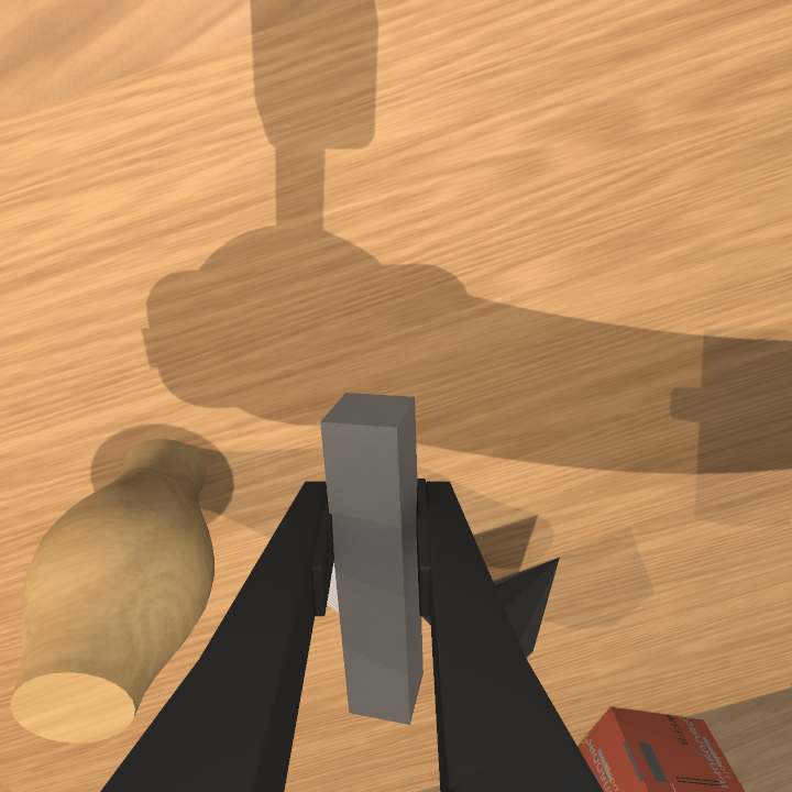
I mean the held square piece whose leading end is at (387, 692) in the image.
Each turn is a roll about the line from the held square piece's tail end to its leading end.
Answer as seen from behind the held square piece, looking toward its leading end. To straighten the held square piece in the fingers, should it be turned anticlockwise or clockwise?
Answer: Anticlockwise
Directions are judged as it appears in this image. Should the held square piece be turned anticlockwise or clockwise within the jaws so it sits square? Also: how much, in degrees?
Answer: Anticlockwise, 14°
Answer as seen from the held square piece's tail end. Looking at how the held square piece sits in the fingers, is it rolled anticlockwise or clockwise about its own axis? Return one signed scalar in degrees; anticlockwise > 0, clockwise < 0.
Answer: -14
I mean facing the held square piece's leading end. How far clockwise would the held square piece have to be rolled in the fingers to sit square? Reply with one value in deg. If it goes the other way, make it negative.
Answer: 14
